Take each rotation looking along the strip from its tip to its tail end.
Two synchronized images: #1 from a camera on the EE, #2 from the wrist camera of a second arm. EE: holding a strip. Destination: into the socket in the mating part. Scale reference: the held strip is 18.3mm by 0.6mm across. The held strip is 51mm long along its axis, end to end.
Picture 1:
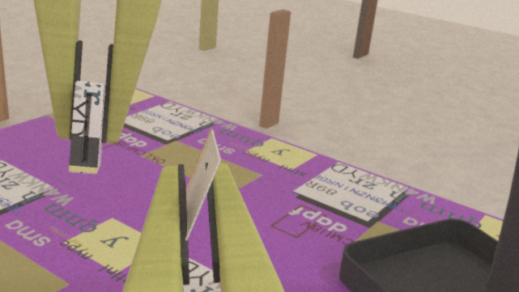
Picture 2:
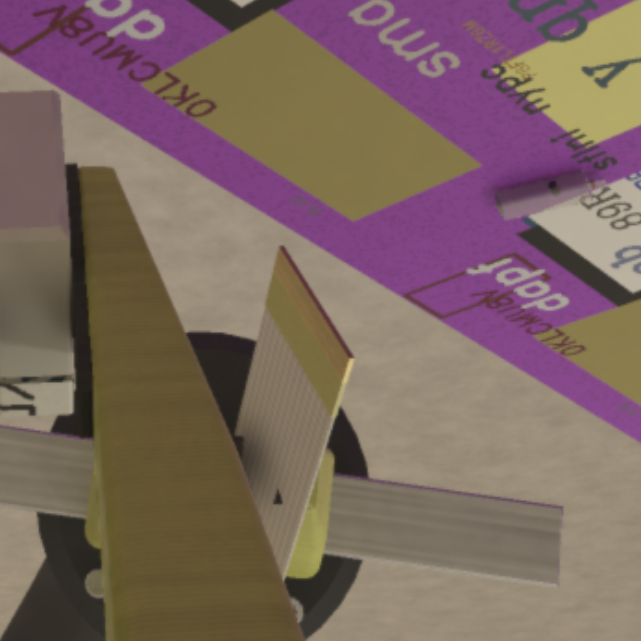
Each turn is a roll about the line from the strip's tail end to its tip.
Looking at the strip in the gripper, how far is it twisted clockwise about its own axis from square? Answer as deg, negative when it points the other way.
-26

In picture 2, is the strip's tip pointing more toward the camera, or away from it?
toward
